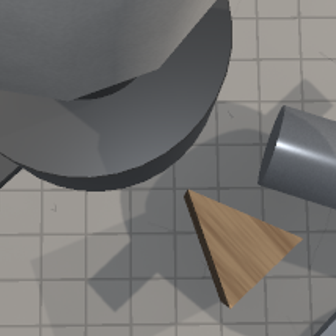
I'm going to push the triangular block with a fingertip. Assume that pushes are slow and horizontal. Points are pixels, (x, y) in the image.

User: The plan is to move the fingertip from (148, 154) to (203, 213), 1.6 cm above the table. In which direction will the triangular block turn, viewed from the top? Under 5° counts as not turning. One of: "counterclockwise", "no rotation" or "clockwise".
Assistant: no rotation
